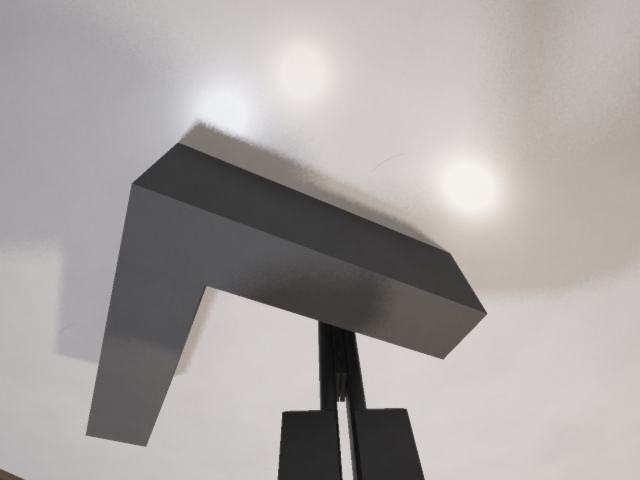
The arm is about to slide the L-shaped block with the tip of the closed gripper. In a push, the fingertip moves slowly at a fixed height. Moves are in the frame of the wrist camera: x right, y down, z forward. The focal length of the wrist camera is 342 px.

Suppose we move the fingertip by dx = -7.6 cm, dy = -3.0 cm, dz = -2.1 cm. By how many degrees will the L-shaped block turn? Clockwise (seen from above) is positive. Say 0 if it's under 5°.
0

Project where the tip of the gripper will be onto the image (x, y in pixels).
(117, 251)

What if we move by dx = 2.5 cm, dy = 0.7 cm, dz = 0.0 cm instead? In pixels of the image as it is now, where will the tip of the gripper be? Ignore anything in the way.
(396, 338)
